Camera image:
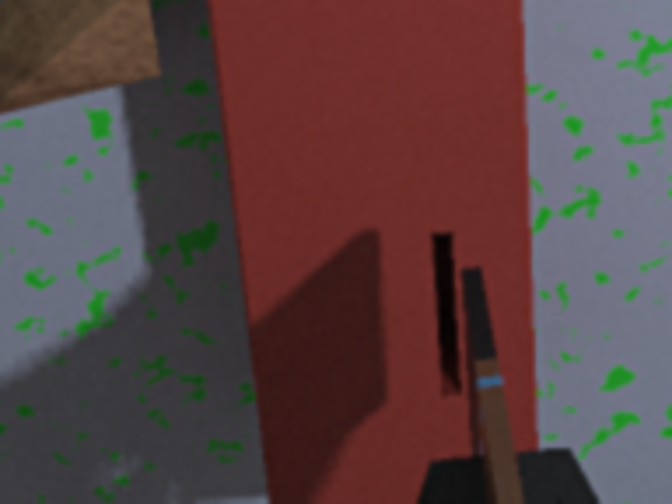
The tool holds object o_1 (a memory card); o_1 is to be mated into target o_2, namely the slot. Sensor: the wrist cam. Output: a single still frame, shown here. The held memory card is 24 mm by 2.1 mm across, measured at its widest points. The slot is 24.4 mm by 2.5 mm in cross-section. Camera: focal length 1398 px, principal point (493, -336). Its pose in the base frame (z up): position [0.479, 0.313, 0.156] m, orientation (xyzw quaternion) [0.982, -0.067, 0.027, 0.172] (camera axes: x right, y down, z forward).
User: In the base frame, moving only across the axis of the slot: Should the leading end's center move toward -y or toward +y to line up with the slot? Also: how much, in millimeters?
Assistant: 11 mm -y
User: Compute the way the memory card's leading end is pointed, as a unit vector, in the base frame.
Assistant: [-0.06, -0.03, -1.00]
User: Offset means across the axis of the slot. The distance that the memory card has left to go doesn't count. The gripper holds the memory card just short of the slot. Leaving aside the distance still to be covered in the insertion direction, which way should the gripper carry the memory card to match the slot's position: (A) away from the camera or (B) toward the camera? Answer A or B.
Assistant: A
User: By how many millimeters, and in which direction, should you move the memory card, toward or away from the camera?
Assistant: 11 mm away from the camera
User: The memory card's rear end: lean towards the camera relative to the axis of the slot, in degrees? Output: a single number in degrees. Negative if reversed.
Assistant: 2
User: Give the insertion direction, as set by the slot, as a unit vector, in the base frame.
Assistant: [0.00, 0.00, -1.00]
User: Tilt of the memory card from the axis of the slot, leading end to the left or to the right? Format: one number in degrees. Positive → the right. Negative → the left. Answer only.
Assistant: -3
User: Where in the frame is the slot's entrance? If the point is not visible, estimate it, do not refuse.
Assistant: (446, 316)
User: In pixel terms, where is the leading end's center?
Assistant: (476, 362)
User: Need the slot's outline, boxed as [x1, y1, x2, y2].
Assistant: [430, 231, 461, 396]
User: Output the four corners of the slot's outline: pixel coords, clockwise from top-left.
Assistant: (430, 233), (452, 231), (461, 395), (441, 396)
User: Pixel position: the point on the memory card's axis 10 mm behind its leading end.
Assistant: (488, 443)
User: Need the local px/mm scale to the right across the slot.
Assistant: 8.6
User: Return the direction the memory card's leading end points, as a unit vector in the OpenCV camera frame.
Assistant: [-0.13, -0.29, 0.95]
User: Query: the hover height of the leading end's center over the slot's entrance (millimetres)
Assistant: 18
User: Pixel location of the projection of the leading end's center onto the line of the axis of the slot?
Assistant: (454, 446)
